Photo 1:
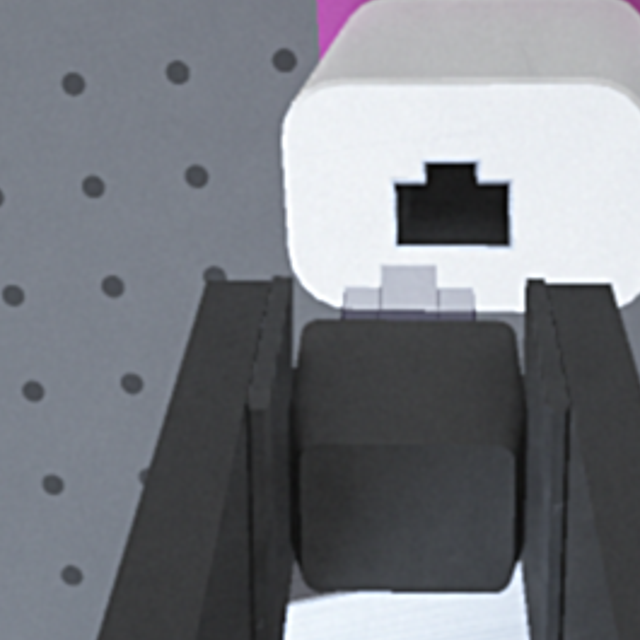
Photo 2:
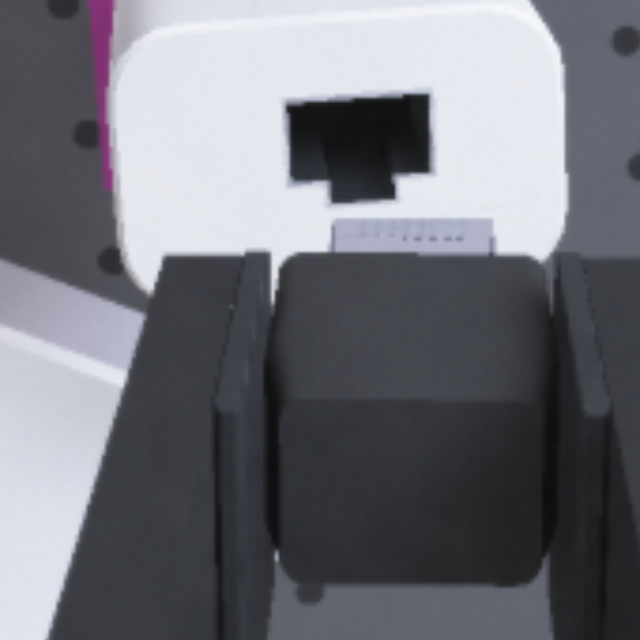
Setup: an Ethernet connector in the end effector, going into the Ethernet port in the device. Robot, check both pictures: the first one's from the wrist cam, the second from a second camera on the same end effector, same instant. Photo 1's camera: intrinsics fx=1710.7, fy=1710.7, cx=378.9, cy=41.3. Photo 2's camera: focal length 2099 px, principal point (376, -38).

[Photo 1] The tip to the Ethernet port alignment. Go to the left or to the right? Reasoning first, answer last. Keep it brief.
Tip at (408, 320), Ethernet port at (452, 214)
Gap along the axis ≈ 27.7 mm
Pushed straight in, it lands at (440, 214)
Its miss has a component of 11.5 px to the left
Scale that way ≈ 9.47 px/mm
Offset = 11.5 / 9.47 = 1.2 mm
Final answer: Right
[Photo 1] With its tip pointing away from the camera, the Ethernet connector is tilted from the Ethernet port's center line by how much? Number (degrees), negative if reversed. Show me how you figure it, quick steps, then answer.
Tip at (408, 320)
30 mm back along its center line: (407, 485)
If it were straight, that would be at (358, 484)
The difference has a component of 11.5 px nearer to the camera
At about 12.17 px/mm, that's 11.5 / 12.17 = 0.9 mm
Its rear end leans asin(0.9 / 30) = 2° that way, so its tip points further from the camera
Final answer: +2
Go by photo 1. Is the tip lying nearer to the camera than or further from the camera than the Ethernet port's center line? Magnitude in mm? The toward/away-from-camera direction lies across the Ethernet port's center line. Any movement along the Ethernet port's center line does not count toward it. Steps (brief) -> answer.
Photo 1: tip at (408, 320), Ethernet port at (452, 214)
Photo 2: tip at (412, 259), Ethernet port at (359, 138)
Let g be the gap along the axis, d the offset away from photo 1's camera, and s the offset to the right in photo 1
s ≈ -1.2 mm
In photo 1 it looks 10.2 mm out along the axis: 0.35 g + 0.93 d + 0.01 s = 10.2
In photo 2 it looks 9.6 mm out along the axis: 0.34 g - 0.82 d - 0.47 s = 9.6
Solving: g = 27.8 mm, d = 0.5 mm
Final answer: Further, 0.5 mm
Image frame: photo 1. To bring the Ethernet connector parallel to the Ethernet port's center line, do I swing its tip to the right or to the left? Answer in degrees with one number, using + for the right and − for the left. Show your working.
Tip at (408, 320)
30 mm back along its center line: (407, 485)
If it were straight, that would be at (358, 484)
The difference has a component of 47.2 px to the right
At about 13.66 px/mm, that's 47.2 / 13.66 = 3.5 mm
Its rear end leans asin(3.5 / 30) = 7° that way, so its tip points to the left
Final answer: +7
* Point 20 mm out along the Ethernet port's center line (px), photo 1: (431, 286)
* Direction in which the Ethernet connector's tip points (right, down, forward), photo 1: [0.02, -0.25, 0.97]
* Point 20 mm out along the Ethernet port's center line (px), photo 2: (383, 223)
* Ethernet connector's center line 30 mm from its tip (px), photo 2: (411, 453)
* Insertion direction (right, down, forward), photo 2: [-0.10, -0.24, 0.96]
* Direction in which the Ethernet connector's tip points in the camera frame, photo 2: [0.02, -0.25, 0.97]
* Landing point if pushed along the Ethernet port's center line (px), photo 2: (374, 136)
